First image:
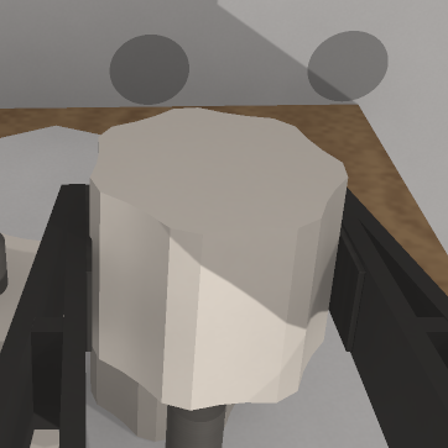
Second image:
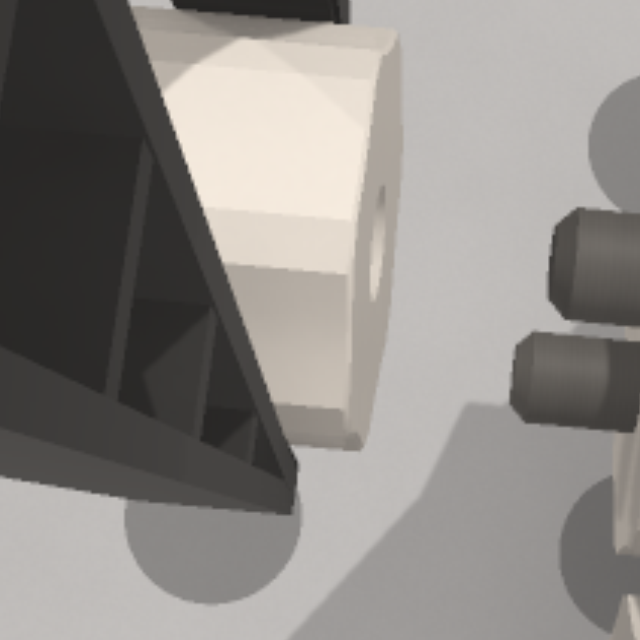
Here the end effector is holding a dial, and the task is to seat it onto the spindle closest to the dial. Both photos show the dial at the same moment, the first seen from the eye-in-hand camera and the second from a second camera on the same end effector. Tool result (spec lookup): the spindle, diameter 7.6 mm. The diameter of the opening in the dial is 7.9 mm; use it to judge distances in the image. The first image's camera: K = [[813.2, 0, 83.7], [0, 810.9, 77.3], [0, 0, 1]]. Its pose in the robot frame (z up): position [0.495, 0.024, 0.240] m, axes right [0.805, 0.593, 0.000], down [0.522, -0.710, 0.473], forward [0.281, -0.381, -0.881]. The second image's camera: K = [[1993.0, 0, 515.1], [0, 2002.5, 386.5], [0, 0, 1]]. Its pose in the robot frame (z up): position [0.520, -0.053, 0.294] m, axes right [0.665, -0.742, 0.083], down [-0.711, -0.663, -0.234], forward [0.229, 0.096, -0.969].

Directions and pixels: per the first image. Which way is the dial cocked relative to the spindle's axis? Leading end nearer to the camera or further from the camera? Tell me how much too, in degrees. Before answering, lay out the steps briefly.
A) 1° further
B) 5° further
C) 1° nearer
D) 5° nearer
If it were straight, the dial would be seen about 45° from end-on
It's seen about 50° from end-on
Its back end leans 50 - 45 = 5° further from the camera, so its leading end points nearer to the camera
Final answer: D

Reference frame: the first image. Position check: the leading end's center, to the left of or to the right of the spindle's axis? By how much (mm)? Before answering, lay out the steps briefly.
Leading end at (202,324), spindle at (197,390)
Gap along the axis ≈ 11.7 mm
Pushed straight on, it lands at (197,390)
Its miss has a component of 0.2 px to the right
Scale that way ≈ 7.79 px/mm
Offset = 0.2 / 7.79 = 0.0 mm
Final answer: 0.0 mm
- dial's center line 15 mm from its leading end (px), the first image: (210,222)
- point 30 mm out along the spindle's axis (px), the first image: (211,205)
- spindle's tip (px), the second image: (551,261)
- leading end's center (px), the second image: (378,243)
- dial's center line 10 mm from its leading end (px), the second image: (230,229)
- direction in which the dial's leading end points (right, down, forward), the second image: [1.00, 0.09, -0.02]
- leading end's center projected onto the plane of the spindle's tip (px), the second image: (551,261)

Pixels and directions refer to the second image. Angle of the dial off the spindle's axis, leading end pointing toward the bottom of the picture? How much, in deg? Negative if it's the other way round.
-1
